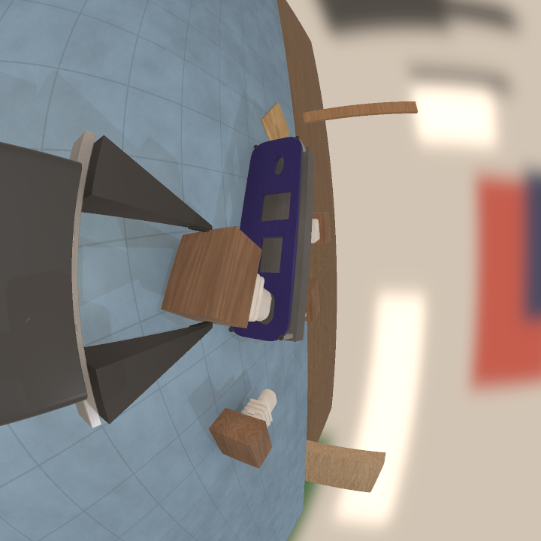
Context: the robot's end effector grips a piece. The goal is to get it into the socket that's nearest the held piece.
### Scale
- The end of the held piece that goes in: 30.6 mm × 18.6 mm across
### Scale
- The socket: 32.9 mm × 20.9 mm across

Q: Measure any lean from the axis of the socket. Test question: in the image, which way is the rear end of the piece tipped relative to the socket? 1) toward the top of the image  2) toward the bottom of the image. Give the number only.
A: 1
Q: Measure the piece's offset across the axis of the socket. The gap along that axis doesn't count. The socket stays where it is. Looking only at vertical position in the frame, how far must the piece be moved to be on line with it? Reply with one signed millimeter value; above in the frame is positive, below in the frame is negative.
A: -2.0 mm
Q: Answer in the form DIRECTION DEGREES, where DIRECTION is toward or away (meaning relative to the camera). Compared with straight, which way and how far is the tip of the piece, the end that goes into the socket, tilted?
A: toward 3
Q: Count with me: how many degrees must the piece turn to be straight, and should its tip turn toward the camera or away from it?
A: 3 degrees, away from the camera.
